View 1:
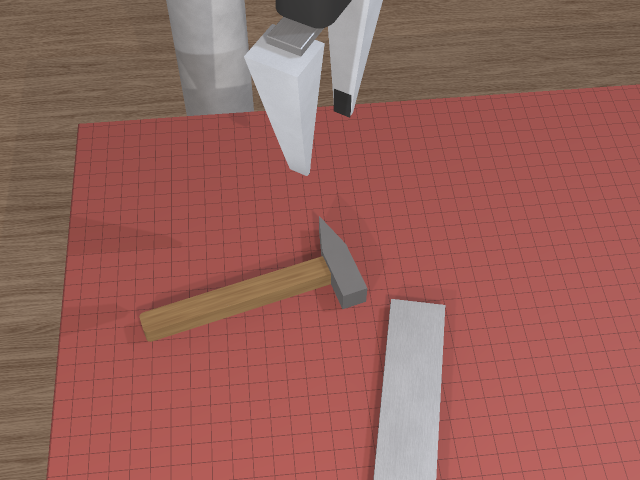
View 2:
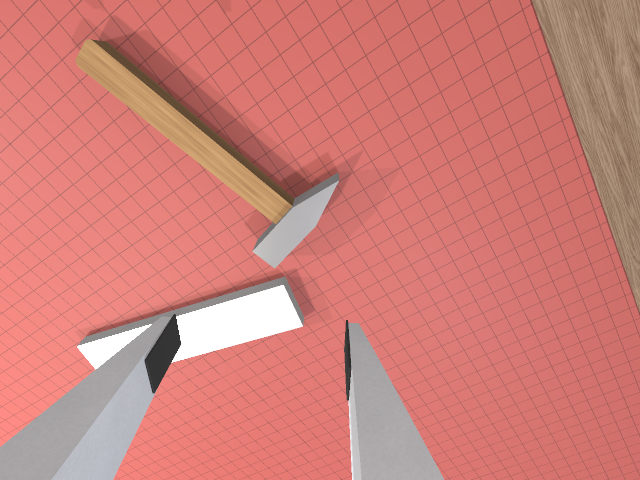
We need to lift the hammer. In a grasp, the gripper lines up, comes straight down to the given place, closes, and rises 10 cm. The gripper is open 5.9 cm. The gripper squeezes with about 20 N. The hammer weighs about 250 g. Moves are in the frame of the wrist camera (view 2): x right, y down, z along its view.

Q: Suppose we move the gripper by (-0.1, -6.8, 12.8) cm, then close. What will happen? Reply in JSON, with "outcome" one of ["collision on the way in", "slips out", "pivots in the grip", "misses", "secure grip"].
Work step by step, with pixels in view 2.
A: Open fingertips: (248, 189) and (331, 191)
Their height above the table: 0.8 cm
Way in: a finger hits the hammer at (332, 193).
Answer: {"outcome": "collision on the way in"}

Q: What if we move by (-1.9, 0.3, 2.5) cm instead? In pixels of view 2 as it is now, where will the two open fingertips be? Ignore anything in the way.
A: (155, 321) and (294, 326)

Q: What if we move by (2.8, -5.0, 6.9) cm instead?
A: (279, 207) and (388, 210)

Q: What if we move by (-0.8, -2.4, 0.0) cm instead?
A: (156, 262) and (322, 267)

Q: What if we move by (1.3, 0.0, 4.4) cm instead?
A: (241, 306) and (365, 310)
